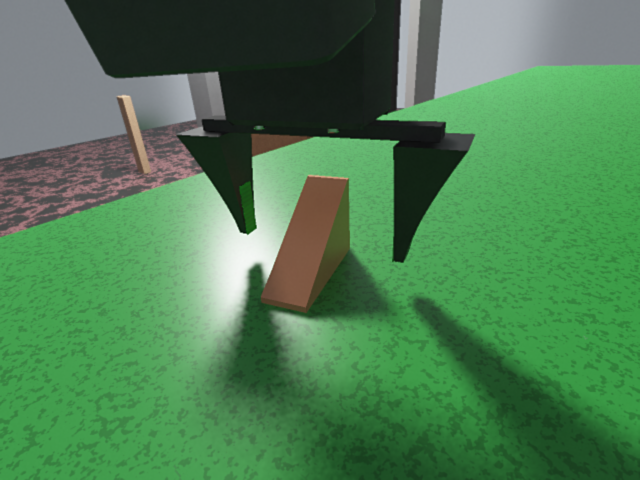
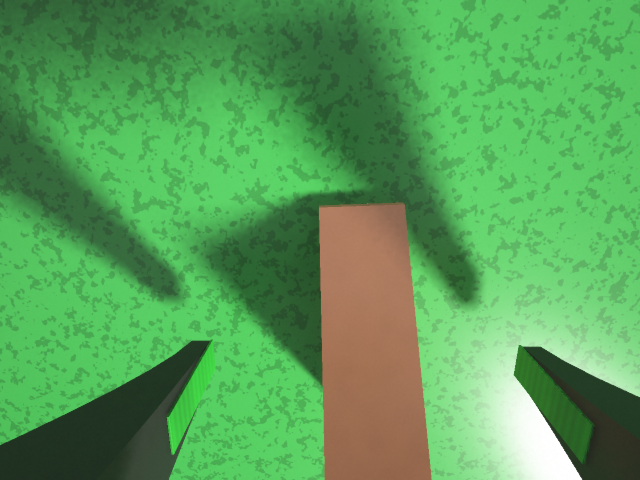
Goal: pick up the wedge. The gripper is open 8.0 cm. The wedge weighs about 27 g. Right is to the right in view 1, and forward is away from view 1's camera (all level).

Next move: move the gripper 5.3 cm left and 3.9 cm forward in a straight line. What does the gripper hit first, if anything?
The wedge
